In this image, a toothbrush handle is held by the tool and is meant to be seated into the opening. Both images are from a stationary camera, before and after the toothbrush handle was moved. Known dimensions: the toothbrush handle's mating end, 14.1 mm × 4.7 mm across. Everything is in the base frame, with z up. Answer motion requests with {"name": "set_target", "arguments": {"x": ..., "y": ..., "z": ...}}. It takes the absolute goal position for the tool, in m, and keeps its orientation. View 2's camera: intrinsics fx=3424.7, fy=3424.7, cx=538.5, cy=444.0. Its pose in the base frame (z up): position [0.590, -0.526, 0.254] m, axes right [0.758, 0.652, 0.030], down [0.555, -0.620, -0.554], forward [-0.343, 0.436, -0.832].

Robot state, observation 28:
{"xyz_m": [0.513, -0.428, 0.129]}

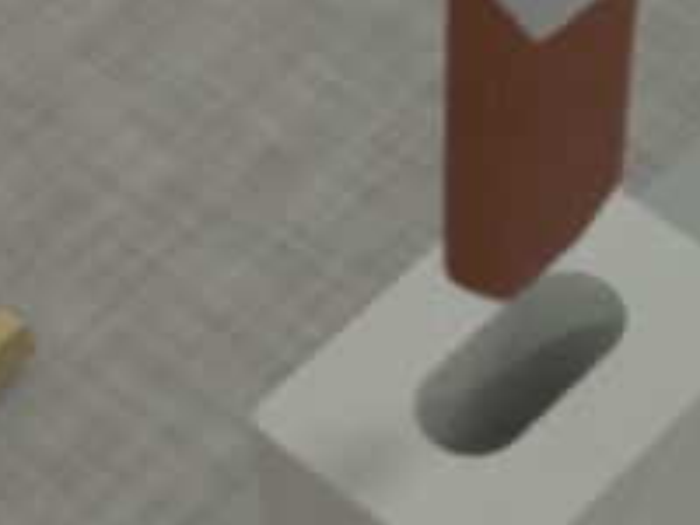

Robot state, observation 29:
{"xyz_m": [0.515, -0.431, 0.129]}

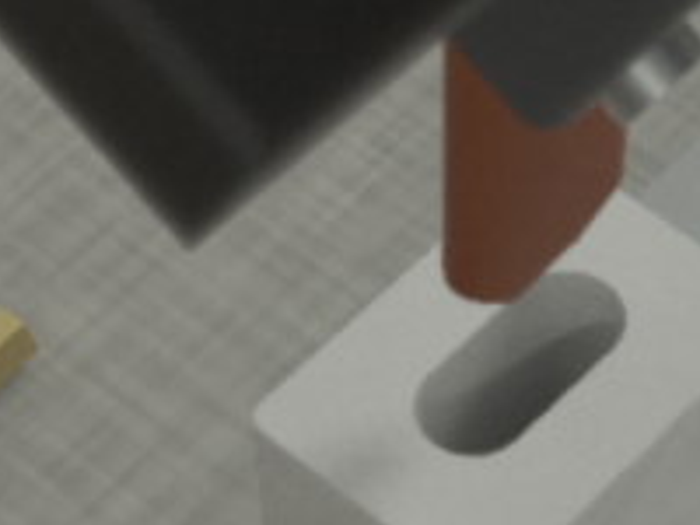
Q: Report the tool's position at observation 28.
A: [0.513, -0.428, 0.129]

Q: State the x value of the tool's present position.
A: 0.515
